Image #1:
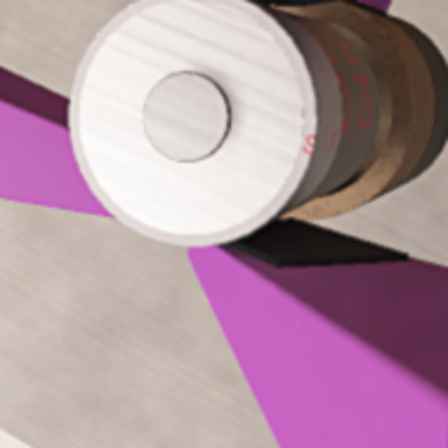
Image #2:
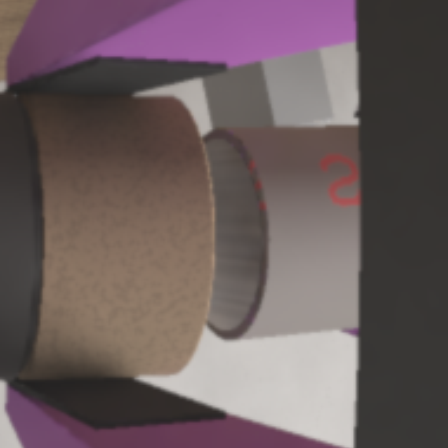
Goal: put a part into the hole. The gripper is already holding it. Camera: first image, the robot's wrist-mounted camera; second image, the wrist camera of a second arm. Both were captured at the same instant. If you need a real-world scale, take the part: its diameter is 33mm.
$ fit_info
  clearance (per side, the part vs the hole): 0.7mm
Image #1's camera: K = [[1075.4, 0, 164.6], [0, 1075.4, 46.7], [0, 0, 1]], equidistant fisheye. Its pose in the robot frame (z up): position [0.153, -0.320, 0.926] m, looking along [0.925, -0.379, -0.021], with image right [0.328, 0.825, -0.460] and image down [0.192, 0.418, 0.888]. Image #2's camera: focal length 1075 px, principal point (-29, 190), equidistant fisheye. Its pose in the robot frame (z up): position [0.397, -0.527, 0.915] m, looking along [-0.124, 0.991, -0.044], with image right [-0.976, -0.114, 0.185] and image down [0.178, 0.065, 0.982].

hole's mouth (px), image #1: (302, 108)
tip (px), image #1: (290, 109)
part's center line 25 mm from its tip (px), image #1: (256, 111)
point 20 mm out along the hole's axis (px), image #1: (269, 111)
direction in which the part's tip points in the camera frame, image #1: [0.32, 0.04, 0.95]
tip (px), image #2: (219, 234)
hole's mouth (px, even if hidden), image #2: (169, 235)
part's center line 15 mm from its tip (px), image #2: (303, 229)
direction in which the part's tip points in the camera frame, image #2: [-0.98, 0.04, -0.19]
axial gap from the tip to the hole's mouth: 8 mm
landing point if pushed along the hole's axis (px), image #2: (169, 235)
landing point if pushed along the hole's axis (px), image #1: (302, 108)

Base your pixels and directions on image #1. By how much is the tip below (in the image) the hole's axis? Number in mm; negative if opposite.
0

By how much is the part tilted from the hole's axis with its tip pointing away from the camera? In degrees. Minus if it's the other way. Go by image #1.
5

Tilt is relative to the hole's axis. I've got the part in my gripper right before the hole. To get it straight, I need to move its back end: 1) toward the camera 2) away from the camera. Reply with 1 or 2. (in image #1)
2
